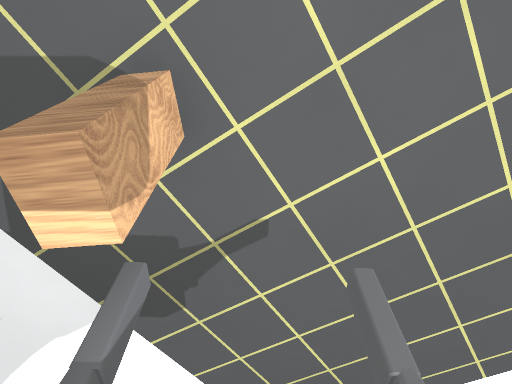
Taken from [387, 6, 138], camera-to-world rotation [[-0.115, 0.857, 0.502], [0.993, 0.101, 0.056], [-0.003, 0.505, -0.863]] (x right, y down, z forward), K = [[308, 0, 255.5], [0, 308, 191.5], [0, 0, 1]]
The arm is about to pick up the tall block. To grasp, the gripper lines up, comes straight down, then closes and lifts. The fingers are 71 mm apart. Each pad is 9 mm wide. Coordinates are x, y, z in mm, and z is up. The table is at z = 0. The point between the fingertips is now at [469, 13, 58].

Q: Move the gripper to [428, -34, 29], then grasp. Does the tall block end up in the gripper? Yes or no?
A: Yes
